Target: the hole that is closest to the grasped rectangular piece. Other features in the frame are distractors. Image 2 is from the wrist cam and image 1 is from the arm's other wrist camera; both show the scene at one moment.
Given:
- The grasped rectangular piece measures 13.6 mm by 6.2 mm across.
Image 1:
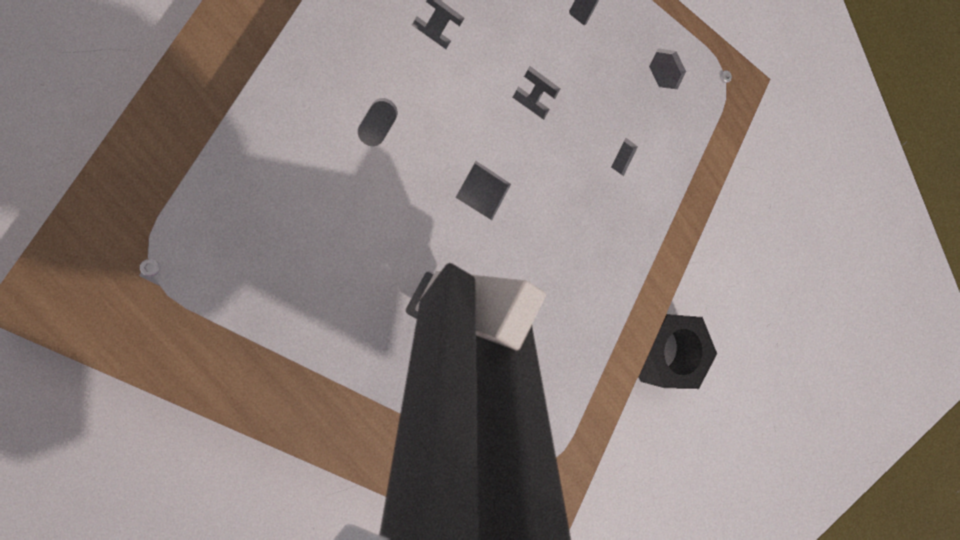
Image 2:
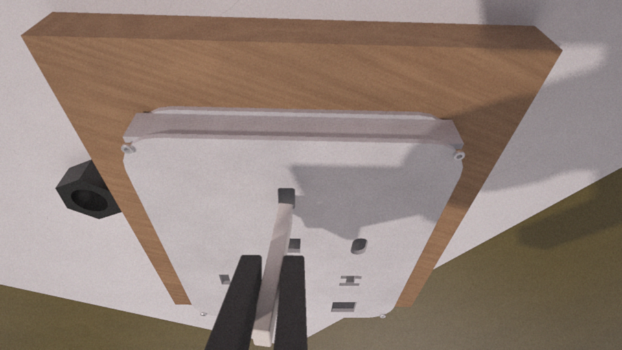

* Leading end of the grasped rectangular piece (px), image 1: x=433, y=294
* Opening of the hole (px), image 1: x=426, y=296
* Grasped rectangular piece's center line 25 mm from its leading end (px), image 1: x=465, y=301
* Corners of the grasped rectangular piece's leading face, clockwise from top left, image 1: x=435, y=269, x=452, y=279, x=431, y=318, x=414, y=309
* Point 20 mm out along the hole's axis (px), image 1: x=442, y=297
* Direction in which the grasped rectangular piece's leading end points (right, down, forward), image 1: [-0.40, -0.04, 0.92]
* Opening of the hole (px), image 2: x=286, y=198
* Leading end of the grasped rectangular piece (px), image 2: x=285, y=212
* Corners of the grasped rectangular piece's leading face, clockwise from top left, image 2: x=278, y=202, x=292, y=203, x=292, y=222, x=279, y=221
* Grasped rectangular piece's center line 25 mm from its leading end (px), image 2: x=276, y=260
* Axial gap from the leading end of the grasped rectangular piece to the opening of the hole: 0.75 cm
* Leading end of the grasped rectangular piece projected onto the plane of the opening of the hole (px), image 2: x=286, y=200
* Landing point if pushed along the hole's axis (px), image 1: x=427, y=294
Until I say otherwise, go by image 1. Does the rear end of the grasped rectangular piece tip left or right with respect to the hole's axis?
Right
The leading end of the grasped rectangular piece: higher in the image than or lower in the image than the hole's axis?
Higher
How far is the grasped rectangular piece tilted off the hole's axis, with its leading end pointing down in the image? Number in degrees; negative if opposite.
-4
